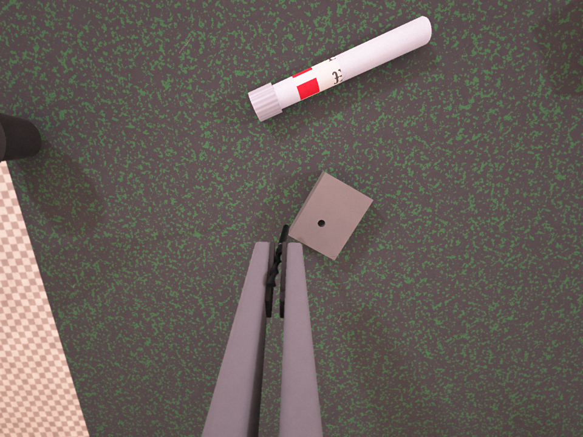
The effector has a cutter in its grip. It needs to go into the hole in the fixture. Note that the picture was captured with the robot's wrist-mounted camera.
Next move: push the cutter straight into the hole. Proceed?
No. Tilt the cutter's back end 2° right and 5° up in the image, pivoting on its leading end. Shift the cutter 20.6 mm right. Then push it straight in.
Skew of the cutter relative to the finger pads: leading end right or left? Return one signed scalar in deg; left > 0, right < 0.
-4
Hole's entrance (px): (321,223)
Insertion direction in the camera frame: [0.03, -0.22, 0.97]
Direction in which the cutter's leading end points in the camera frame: [0.07, -0.30, 0.95]
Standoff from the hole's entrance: 9.5 mm
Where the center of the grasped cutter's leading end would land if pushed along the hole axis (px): (287,223)
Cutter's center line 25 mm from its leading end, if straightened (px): (283,241)
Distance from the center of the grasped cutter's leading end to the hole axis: 20.6 mm
